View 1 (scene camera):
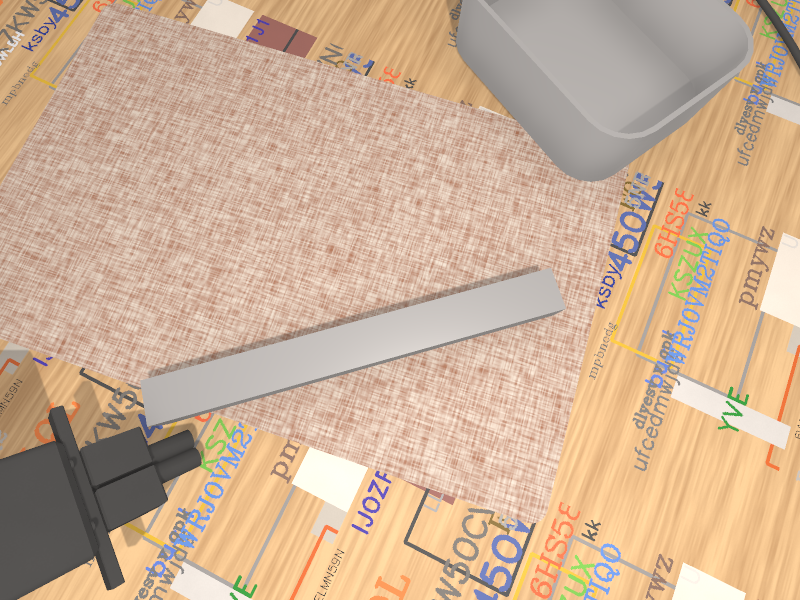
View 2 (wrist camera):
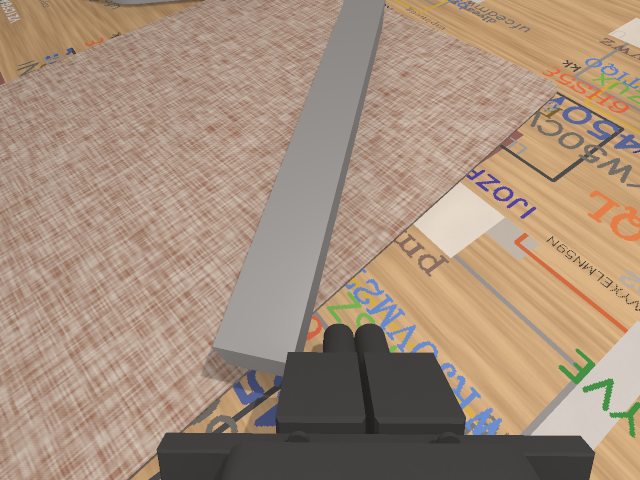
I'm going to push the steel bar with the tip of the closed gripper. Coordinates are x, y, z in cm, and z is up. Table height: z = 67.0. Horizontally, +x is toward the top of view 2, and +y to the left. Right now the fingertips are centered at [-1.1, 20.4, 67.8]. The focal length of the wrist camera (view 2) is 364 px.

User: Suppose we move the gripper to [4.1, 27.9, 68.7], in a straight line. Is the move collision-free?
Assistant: No
